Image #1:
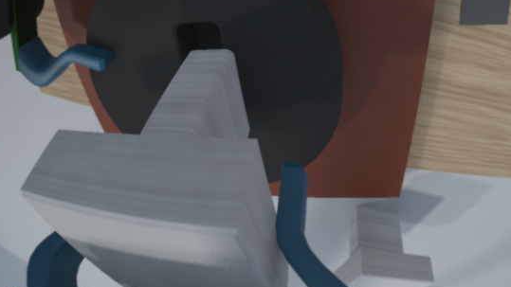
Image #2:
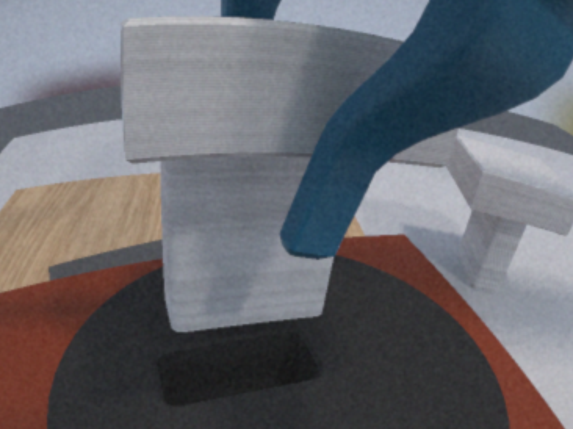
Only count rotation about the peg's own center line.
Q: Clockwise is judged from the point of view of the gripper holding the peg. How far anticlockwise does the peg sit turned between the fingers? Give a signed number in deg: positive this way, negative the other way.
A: -2
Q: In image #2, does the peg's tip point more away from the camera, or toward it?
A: Away
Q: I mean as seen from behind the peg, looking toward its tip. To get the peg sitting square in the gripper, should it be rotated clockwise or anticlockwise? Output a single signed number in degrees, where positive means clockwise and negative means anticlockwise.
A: -2
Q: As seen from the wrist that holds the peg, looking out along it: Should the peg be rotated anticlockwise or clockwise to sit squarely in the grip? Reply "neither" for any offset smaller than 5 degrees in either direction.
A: neither
